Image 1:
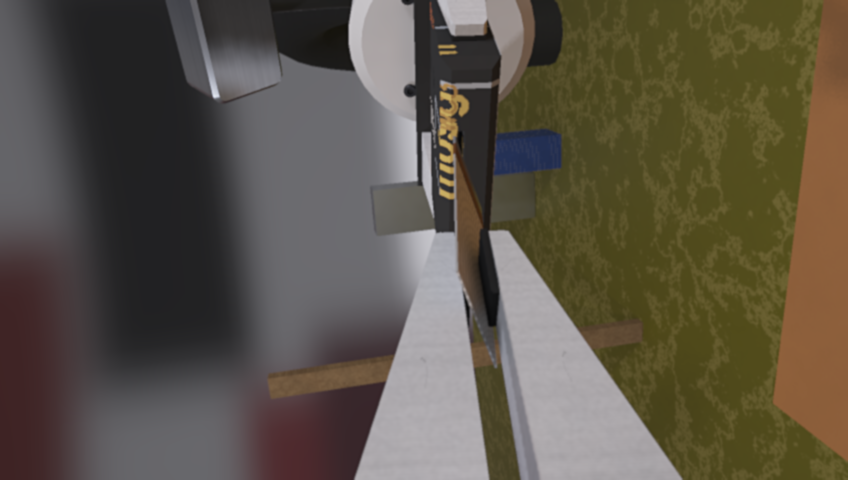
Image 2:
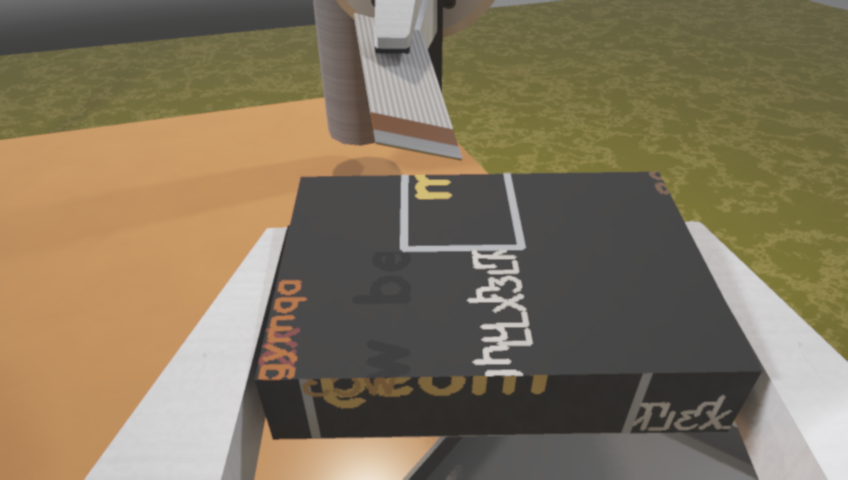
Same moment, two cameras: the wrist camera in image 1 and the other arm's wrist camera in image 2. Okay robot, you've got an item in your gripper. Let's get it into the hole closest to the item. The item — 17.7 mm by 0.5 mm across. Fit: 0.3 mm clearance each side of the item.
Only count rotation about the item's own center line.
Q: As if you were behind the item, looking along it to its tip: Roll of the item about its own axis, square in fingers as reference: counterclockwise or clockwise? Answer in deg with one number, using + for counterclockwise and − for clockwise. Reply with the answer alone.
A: 19.4
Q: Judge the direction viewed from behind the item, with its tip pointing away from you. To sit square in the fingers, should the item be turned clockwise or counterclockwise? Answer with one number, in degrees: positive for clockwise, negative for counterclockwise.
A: 19.4
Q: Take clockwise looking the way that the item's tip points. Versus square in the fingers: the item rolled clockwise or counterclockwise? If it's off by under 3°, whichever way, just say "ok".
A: counterclockwise
